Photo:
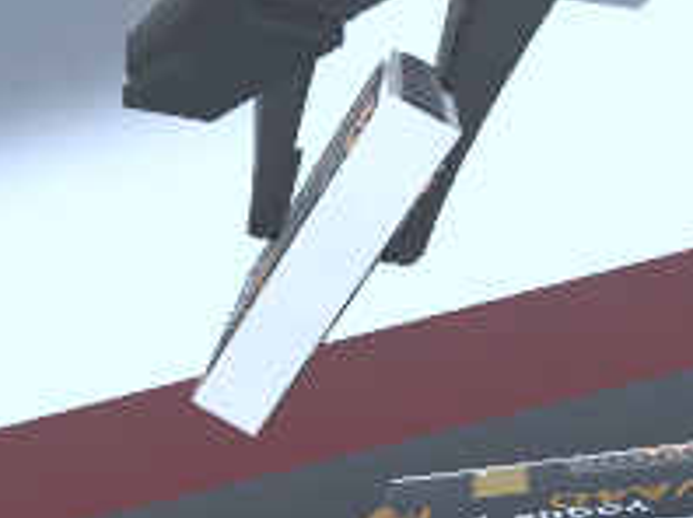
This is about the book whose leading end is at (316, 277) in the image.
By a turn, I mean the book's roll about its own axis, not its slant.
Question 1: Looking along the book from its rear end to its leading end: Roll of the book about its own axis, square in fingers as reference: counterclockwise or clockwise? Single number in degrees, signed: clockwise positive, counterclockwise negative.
-17

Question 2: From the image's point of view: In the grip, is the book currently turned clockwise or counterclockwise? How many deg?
Clockwise, 17 degrees

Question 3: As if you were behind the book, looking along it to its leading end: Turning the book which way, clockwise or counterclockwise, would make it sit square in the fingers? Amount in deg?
Clockwise, 17 degrees
